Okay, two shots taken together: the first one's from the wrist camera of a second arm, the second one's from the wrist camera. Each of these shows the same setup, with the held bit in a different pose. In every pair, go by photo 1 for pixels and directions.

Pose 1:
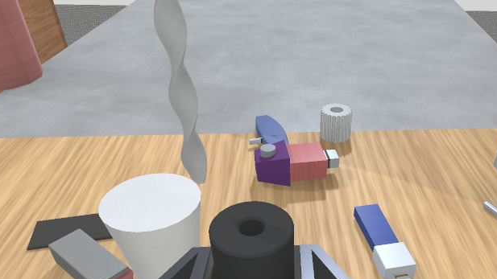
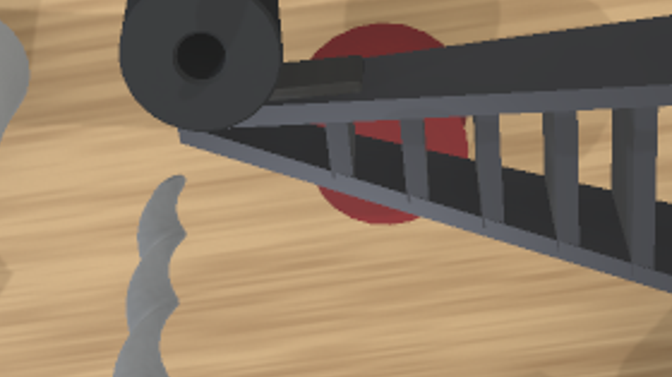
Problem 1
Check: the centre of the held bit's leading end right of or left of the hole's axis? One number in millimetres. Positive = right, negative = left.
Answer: -9
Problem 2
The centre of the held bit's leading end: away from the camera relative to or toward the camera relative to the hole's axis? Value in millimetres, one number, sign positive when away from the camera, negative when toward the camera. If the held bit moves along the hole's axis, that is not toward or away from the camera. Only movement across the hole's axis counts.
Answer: 7
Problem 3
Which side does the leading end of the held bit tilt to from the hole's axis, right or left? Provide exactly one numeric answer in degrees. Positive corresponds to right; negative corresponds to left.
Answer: 0.0
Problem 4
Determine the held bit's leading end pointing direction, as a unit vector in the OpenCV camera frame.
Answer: [0.00, 0.78, 0.62]

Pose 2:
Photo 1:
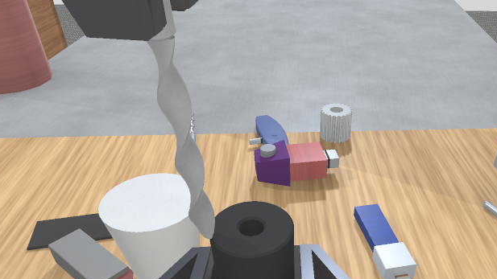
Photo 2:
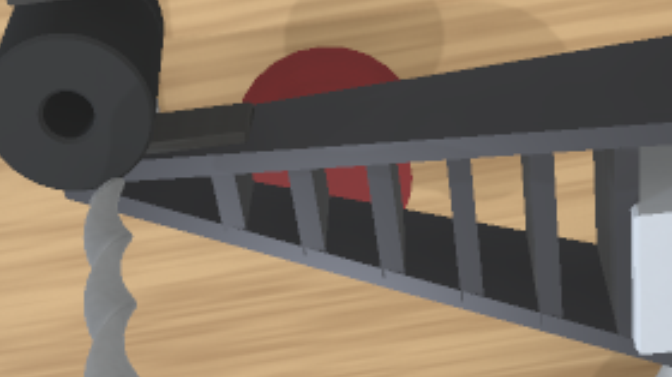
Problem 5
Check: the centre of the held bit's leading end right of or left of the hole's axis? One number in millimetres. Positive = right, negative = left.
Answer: -9
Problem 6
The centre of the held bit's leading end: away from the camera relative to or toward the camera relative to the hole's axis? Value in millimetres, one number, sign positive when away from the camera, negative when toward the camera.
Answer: 0
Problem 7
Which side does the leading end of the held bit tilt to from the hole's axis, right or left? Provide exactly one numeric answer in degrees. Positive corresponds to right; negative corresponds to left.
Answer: 1.9
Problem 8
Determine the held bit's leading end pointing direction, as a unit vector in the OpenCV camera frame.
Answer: [0.01, 0.70, 0.71]

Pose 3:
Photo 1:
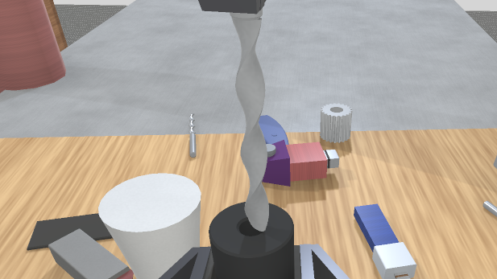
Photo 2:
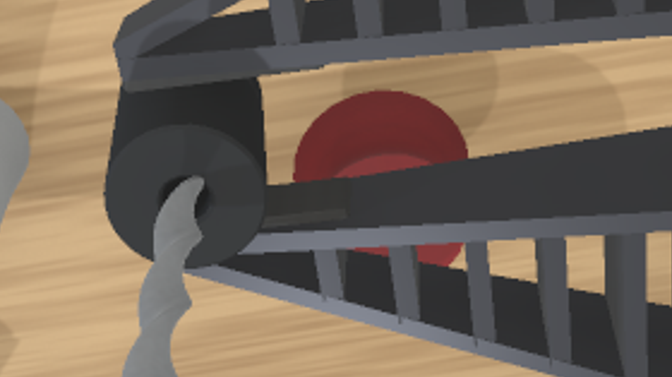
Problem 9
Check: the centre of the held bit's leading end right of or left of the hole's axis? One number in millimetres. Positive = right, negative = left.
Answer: 1
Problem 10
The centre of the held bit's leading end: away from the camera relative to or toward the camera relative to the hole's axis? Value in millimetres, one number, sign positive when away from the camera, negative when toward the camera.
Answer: 0
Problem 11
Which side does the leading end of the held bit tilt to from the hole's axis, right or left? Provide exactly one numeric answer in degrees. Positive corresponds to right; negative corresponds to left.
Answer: -1.0
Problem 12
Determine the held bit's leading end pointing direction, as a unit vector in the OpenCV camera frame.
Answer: [-0.01, 0.80, 0.59]

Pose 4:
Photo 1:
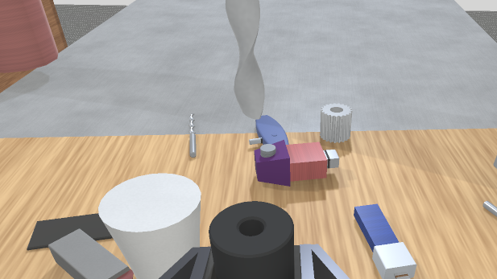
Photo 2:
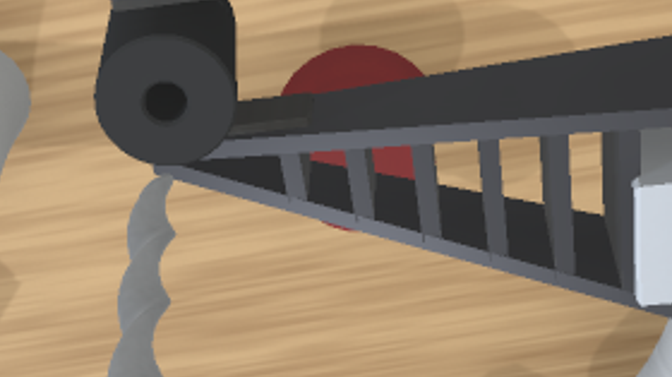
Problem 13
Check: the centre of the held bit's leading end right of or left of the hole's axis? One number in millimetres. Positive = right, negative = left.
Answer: 1
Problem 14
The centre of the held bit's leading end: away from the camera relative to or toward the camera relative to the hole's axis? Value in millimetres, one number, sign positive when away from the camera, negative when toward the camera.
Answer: 0
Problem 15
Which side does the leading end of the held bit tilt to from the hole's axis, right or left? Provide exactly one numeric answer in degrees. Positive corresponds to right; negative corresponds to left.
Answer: 0.4
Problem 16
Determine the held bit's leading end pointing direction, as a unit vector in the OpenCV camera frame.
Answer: [0.00, 0.77, 0.64]

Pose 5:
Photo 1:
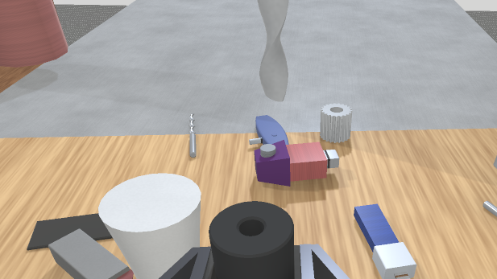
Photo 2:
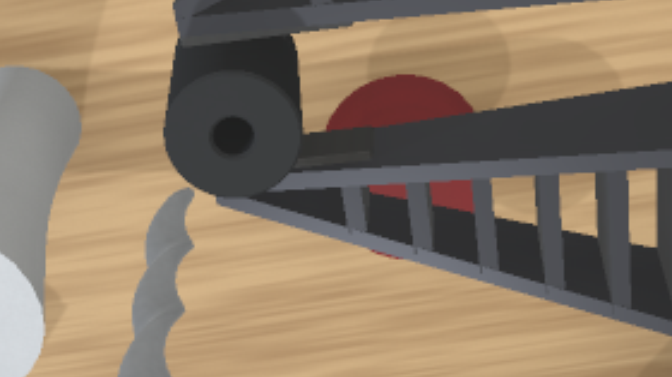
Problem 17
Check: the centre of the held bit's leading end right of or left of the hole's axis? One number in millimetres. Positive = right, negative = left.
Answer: 5
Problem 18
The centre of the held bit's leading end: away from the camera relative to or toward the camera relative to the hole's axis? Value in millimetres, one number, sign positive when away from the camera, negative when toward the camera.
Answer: 4
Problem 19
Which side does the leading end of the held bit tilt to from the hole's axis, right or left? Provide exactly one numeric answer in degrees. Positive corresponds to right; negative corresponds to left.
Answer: -1.2
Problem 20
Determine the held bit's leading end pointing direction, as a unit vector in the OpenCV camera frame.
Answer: [-0.02, 0.78, 0.63]
